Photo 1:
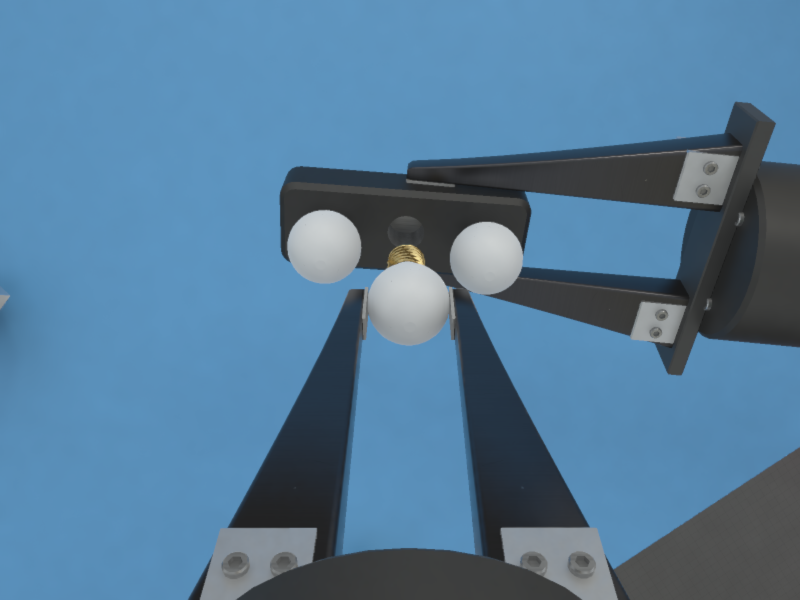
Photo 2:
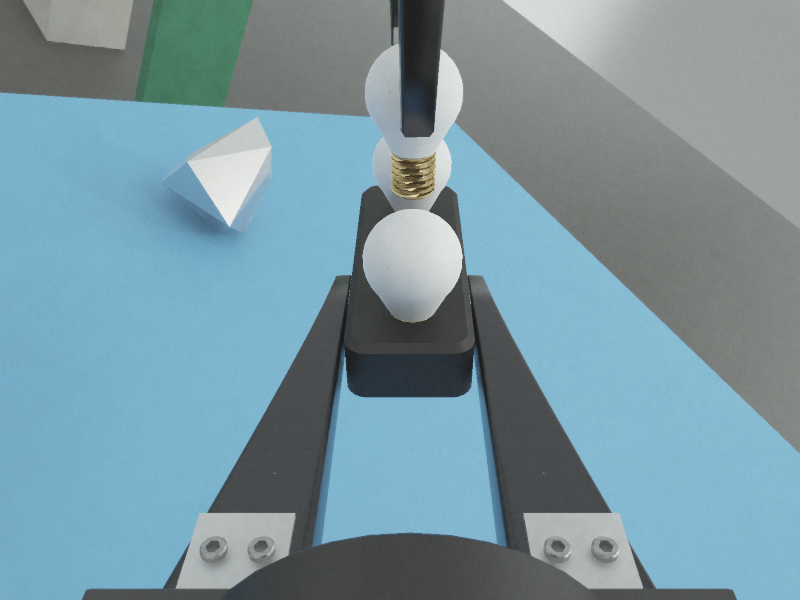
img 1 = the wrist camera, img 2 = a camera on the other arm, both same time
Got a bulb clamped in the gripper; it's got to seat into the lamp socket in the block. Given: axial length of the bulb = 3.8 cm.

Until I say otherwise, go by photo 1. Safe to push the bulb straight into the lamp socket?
Yes. It's lined up and straight, so guide it straight in.

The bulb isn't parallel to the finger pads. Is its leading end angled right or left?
Left
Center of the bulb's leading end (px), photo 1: (406, 259)
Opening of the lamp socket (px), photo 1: (405, 232)
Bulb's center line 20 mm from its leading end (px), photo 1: (407, 292)
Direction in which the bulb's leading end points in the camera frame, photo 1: [-0.03, -0.53, 0.85]
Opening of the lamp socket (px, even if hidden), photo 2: (412, 251)
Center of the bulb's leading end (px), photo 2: (412, 189)
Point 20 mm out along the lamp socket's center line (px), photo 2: (412, 187)
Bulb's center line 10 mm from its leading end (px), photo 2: (413, 155)
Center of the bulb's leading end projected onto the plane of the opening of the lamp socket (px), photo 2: (412, 251)
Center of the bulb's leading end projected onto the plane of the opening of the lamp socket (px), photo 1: (406, 232)

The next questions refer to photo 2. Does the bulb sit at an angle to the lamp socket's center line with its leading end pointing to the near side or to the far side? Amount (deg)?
2° to the far side
